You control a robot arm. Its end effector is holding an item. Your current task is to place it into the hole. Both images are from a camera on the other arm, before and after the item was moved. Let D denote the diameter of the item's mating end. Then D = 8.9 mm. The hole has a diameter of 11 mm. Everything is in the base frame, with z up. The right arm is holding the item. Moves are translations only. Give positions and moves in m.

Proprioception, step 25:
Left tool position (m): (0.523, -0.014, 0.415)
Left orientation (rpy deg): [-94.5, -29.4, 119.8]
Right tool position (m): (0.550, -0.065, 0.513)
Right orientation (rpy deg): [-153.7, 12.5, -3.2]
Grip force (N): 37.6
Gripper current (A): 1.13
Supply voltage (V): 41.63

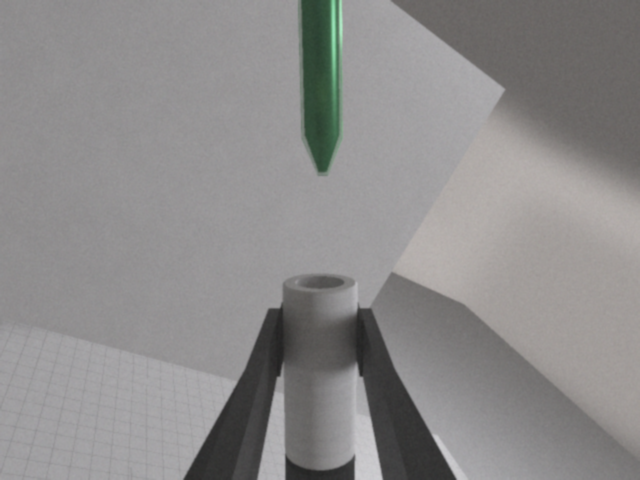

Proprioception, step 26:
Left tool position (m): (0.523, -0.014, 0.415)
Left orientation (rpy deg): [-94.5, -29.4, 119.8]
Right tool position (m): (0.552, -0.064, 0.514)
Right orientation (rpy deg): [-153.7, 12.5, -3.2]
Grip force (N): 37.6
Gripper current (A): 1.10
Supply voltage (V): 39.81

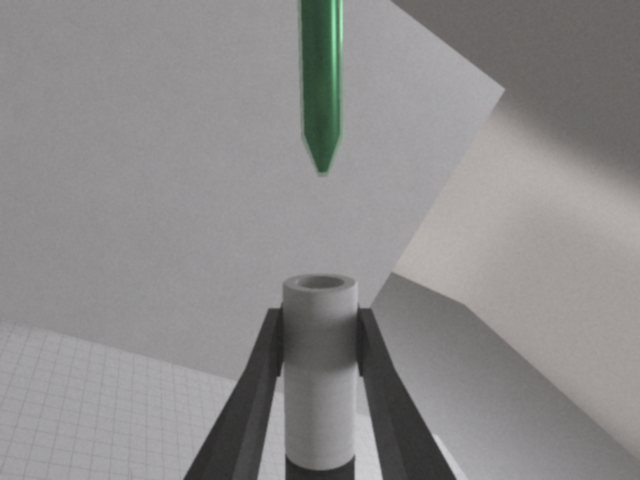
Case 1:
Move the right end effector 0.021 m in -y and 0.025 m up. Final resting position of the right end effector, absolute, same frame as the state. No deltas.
(0.552, -0.085, 0.539)
